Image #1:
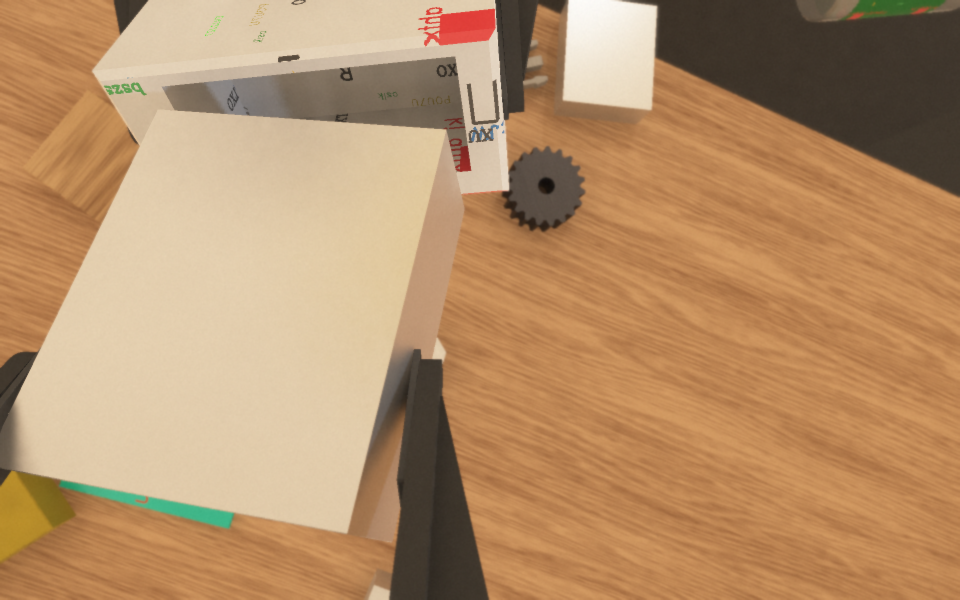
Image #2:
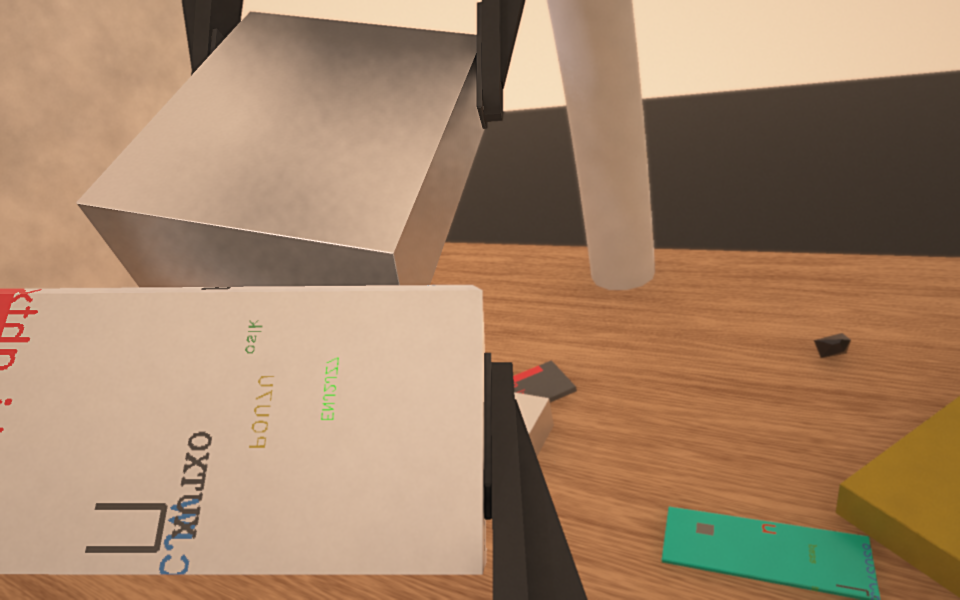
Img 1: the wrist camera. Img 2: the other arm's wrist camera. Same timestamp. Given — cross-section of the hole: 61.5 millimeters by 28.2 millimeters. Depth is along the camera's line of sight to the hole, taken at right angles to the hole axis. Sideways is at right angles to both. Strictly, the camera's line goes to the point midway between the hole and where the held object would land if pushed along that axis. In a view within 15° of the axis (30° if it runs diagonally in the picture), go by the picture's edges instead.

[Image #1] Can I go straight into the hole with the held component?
No. Swing the held component's rear end 3° to the right and 20° nearer to the camera, pivoting on its leading end. Shift the held component 1 mm nearer to the camera. Then push it straight in.
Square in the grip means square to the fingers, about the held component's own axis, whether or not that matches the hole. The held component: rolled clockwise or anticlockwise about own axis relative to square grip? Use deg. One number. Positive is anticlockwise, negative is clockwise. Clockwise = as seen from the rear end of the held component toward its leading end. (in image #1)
+7
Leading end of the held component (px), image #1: (320, 161)
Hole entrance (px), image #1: (326, 131)
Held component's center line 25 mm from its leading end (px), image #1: (284, 265)
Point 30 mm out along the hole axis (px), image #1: (301, 222)
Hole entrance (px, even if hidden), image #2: (242, 322)
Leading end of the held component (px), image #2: (252, 276)
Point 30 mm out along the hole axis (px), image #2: (264, 182)
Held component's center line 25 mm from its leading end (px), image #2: (303, 189)
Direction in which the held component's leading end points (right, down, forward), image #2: [-0.21, 0.78, -0.59]
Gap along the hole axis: 10 mm
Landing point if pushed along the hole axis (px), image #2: (245, 324)
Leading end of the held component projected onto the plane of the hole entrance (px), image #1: (327, 134)
